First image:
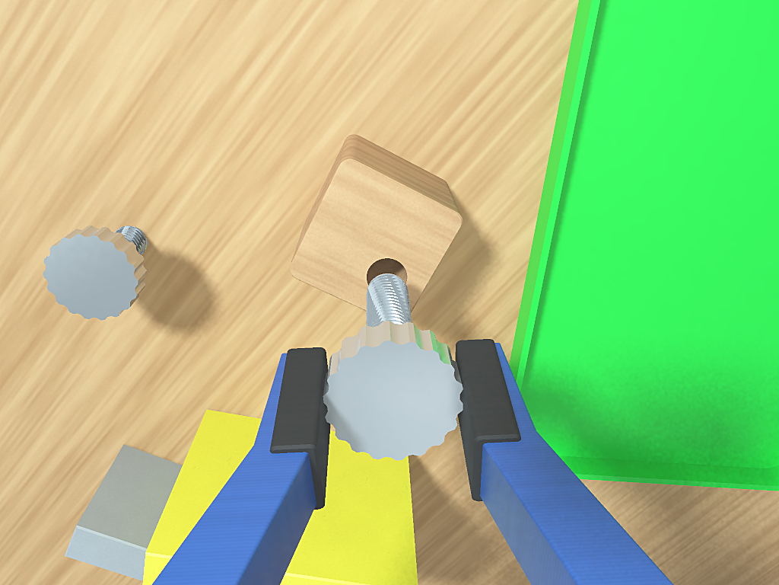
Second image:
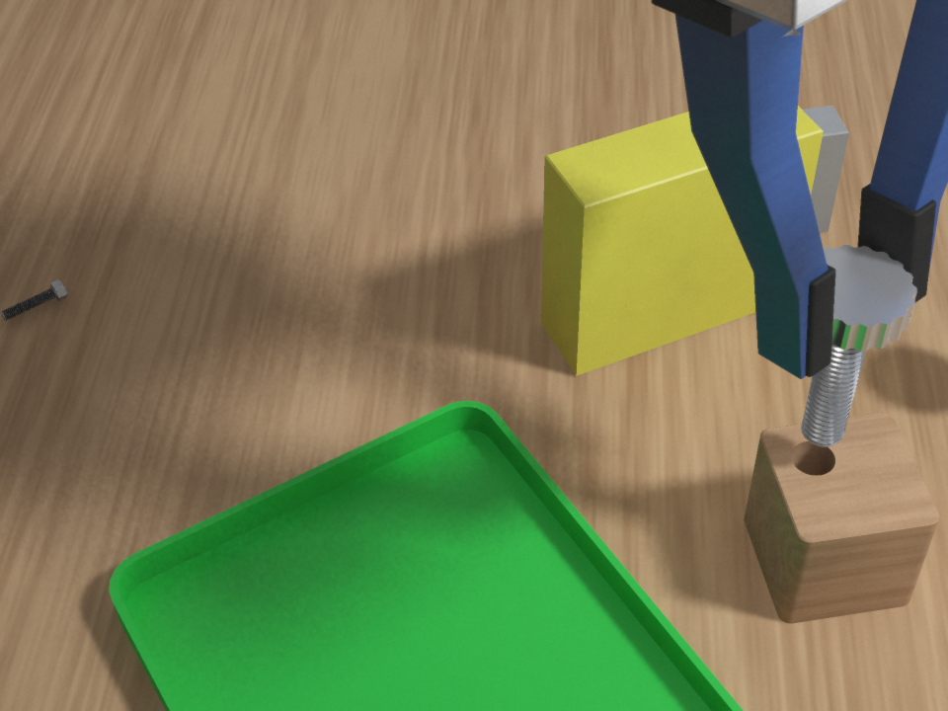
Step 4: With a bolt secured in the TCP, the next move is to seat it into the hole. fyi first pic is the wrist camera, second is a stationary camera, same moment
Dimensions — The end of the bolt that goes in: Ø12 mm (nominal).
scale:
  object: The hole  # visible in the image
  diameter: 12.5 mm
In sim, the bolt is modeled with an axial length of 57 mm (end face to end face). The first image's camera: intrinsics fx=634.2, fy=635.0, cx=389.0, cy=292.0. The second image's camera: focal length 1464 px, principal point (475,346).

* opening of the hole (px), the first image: (386,277)
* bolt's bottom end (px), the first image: (387,291)
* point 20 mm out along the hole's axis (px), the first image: (388,304)
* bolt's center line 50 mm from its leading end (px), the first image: (392,384)
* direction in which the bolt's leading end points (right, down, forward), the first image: [-0.03, -0.40, 0.92]
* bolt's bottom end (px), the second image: (822,431)
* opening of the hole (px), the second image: (813,458)
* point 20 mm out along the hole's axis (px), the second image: (824,412)
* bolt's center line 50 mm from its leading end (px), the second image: (852,304)
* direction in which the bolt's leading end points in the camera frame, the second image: [0.02, 0.68, 0.73]
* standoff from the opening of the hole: 12.5 mm
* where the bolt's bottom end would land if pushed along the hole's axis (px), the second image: (815,459)
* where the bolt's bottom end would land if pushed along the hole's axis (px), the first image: (386,275)
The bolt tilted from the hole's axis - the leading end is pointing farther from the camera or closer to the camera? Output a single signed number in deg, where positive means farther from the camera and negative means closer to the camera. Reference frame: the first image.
0
